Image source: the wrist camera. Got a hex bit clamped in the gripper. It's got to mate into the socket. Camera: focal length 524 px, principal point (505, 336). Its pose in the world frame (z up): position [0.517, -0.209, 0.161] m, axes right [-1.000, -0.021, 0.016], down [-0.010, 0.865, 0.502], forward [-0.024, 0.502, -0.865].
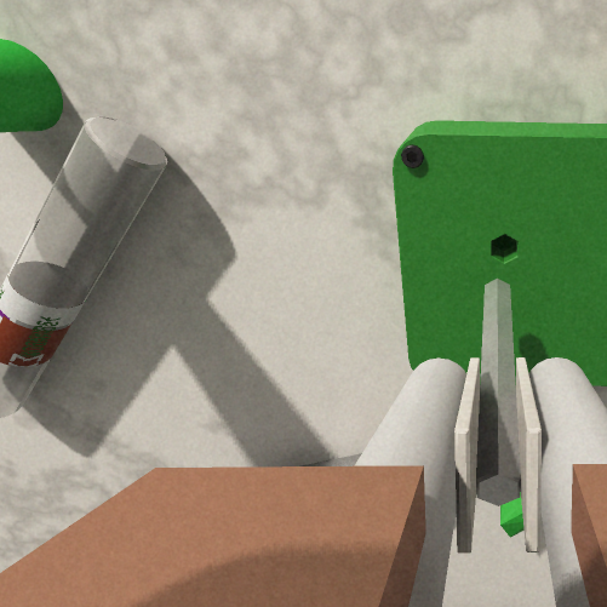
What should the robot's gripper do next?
Move the hex bit 2.1 mm to the right and 6.9 mm toward the viewer. Then push it straight in.
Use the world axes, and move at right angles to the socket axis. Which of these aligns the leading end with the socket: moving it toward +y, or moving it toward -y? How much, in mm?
-y, 7.0 mm
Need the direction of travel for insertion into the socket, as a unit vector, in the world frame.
[0.00, 0.00, -1.00]
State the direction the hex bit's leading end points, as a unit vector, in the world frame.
[0.00, 0.00, -1.00]
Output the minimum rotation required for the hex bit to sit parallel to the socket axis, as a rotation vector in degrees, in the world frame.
[0, 0, 0]
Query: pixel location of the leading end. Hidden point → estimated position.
(497, 290)
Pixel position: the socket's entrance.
(504, 248)
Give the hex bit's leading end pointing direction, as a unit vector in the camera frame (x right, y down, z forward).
[-0.02, -0.50, 0.86]
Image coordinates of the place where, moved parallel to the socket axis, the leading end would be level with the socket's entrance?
(497, 272)
